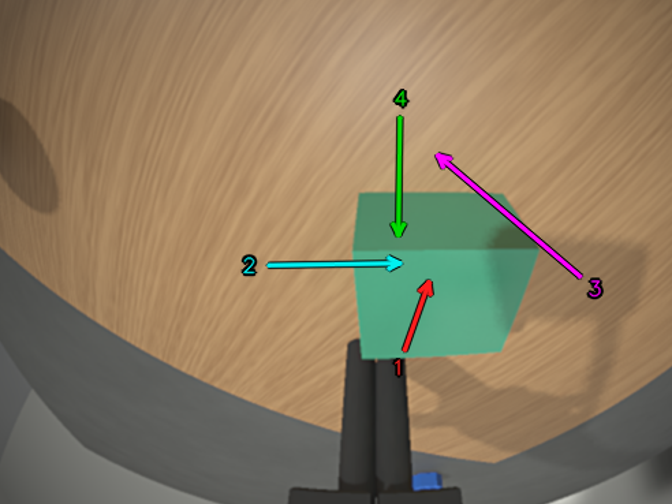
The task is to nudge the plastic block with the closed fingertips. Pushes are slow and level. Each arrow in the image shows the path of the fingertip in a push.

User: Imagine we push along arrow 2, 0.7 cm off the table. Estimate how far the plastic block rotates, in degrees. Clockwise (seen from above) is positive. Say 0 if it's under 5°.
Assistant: 0
